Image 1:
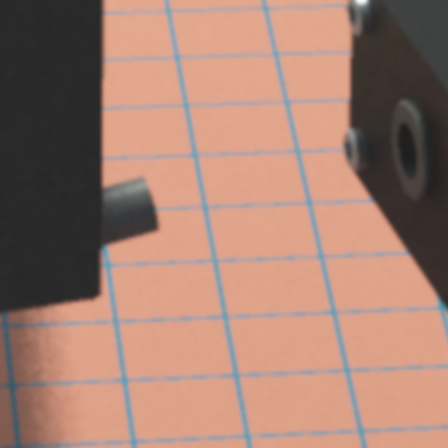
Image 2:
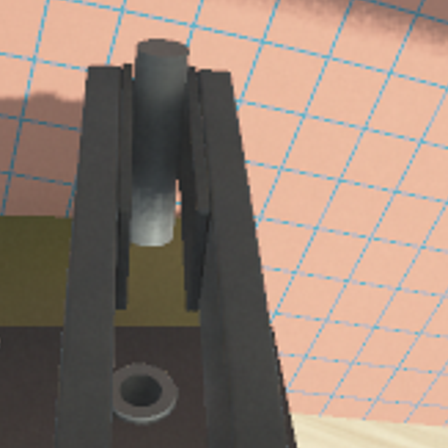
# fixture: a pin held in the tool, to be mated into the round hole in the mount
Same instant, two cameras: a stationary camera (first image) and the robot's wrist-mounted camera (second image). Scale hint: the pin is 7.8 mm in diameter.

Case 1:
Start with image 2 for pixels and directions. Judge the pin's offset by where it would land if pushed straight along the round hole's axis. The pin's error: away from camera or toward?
Away from the camera.

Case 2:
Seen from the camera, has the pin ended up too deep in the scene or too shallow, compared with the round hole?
Too deep

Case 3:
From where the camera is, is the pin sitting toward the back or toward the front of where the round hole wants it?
back

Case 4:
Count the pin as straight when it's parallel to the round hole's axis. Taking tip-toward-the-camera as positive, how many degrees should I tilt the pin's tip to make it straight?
-9 degrees

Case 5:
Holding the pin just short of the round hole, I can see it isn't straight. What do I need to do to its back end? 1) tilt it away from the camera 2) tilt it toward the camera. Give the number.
2

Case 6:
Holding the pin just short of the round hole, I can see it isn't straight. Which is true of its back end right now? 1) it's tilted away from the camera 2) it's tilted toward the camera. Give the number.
1
